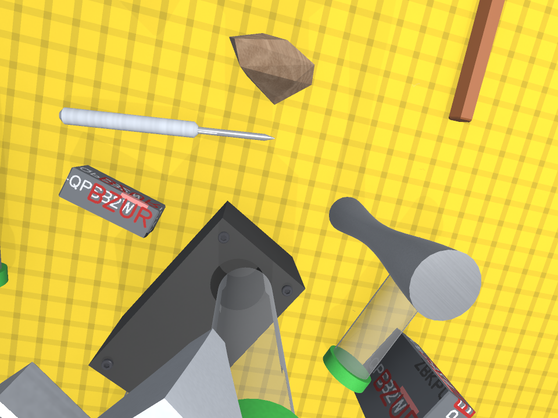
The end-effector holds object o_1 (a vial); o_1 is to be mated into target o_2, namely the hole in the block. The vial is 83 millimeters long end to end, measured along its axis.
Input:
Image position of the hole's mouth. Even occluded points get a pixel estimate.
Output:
(237, 284)
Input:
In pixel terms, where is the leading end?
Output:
(245, 292)
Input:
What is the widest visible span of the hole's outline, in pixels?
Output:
55 px
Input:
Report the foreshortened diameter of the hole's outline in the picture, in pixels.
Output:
51 px
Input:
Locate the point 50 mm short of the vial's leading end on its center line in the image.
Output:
(245, 371)
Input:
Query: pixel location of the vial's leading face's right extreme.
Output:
(269, 291)
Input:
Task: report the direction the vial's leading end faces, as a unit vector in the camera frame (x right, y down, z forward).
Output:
[-0.10, -0.20, 0.98]
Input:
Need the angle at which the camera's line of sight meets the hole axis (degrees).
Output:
23°
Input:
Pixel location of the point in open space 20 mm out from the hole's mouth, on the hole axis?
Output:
(236, 307)
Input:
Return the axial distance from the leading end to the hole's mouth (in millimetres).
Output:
2.2 mm
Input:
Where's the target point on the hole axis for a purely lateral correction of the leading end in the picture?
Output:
(237, 287)
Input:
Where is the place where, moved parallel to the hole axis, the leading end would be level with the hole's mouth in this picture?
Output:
(245, 289)
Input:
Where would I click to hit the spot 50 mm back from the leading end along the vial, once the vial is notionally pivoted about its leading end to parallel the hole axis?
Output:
(245, 370)
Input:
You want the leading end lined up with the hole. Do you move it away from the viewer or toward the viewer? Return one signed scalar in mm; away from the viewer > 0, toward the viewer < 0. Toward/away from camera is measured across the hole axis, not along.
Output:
-2.2
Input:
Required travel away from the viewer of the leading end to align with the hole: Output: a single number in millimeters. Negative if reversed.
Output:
-2.2
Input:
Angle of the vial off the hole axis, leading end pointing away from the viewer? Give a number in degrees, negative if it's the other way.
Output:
-1
